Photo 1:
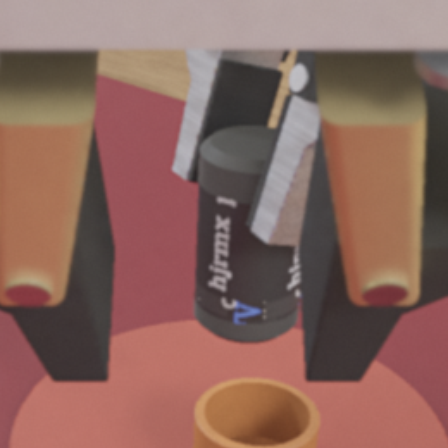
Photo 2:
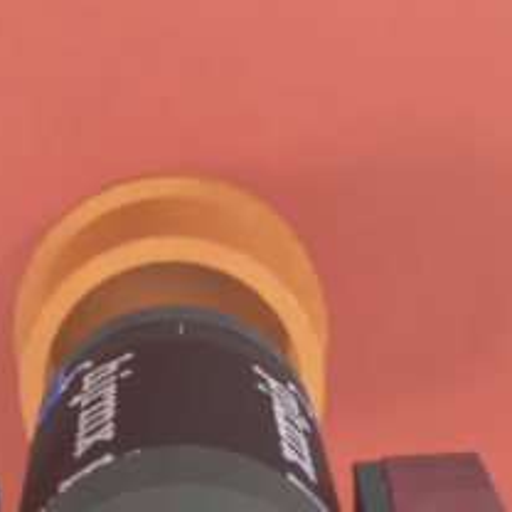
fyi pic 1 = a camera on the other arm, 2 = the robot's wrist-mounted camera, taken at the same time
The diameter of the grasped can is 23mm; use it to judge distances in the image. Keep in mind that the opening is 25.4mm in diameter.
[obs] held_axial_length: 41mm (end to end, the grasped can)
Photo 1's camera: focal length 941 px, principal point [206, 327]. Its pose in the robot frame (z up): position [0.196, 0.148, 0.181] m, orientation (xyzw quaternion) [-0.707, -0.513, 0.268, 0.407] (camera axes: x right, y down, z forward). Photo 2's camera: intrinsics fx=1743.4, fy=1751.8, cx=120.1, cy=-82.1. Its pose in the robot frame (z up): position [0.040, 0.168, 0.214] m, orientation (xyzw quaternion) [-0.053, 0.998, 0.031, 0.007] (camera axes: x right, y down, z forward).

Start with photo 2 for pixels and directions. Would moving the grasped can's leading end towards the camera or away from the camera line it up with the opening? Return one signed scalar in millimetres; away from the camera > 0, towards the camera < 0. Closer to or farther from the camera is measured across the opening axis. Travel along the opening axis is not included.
+5.2
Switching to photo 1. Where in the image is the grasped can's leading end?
[245, 320]
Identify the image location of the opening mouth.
[257, 412]
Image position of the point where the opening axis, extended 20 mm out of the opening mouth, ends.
[263, 342]
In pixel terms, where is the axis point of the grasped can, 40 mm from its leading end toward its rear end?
[257, 148]
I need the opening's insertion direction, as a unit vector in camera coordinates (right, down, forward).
[-0.04, 0.85, 0.52]
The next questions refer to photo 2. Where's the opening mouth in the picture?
[172, 389]
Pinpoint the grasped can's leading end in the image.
[175, 436]
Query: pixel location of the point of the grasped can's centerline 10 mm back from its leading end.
[177, 483]
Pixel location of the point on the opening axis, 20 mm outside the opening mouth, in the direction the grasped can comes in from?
[175, 466]
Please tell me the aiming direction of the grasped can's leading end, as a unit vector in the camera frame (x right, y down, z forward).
[0.02, -0.06, 1.00]
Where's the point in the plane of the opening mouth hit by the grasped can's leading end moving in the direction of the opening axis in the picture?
[171, 336]
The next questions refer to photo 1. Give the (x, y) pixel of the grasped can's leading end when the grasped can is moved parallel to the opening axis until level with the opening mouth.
[238, 418]
